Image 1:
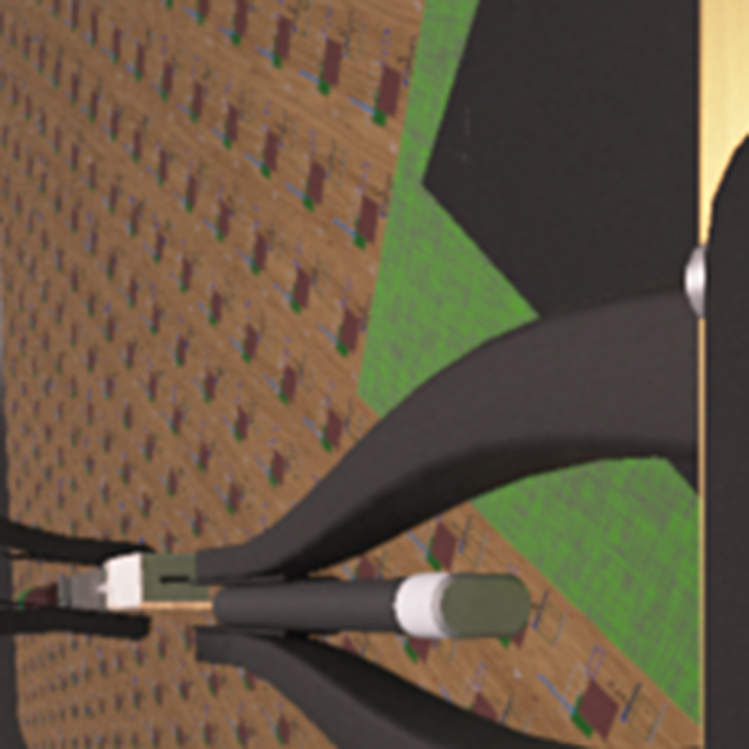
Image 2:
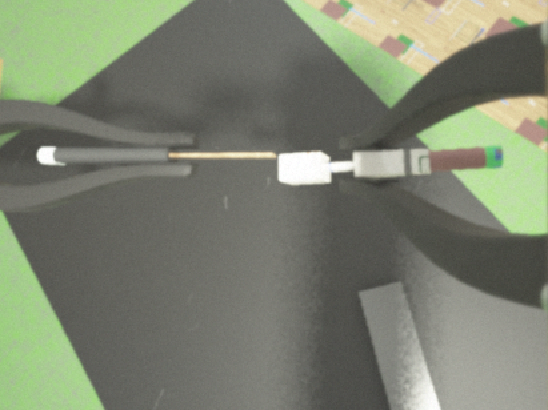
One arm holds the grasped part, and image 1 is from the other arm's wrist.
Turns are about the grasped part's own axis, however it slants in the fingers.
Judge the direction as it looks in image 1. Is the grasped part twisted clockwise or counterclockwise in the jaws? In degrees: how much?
8° counterclockwise
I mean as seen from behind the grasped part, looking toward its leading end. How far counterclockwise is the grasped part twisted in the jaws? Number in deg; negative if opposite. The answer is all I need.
-8
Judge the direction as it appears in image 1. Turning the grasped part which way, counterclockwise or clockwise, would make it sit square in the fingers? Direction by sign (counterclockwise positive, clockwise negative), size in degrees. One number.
-8
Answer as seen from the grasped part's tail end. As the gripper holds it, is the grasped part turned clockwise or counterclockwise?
clockwise
